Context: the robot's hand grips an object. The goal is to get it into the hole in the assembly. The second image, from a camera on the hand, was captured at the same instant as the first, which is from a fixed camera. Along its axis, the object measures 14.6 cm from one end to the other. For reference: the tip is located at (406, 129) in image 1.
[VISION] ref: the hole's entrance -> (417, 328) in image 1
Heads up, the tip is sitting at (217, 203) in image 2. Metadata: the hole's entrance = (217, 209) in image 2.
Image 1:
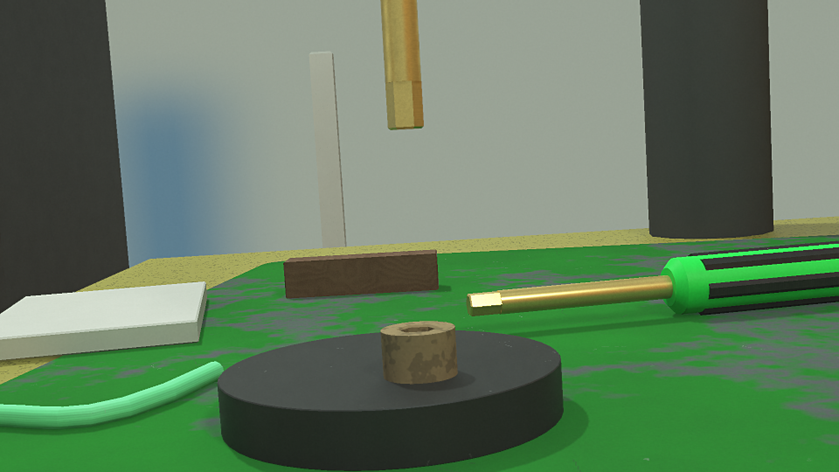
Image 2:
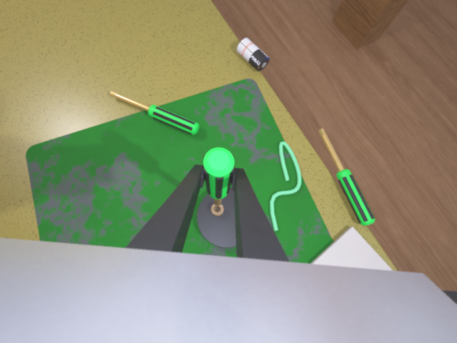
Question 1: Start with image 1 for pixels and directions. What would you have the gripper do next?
It's lined up and straight, so push it straight in.
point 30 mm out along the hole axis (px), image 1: (409, 190)
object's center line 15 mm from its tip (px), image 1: (401, 58)
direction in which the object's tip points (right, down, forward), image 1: [0.06, 0.99, 0.09]
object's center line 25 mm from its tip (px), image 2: (217, 198)
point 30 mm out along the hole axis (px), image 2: (217, 204)
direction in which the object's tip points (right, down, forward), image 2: [-0.02, 0.29, 0.96]
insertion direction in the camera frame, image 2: [-0.02, 0.30, 0.95]
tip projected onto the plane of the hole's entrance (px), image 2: (217, 209)
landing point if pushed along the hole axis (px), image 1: (418, 328)
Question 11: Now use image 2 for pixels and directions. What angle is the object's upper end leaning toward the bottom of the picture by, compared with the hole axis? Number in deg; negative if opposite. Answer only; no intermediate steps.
0
